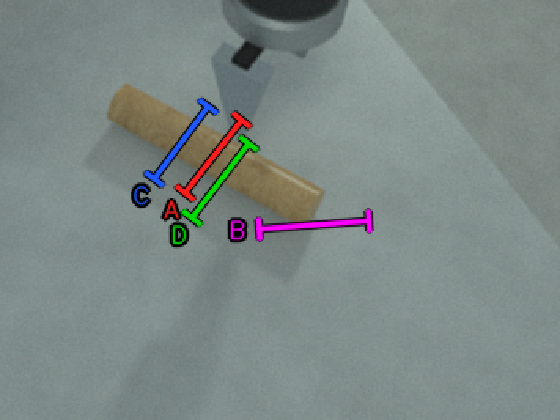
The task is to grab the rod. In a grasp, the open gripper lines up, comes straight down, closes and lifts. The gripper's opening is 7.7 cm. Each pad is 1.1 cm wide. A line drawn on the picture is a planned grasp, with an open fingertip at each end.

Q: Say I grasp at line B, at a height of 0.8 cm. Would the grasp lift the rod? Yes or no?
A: No
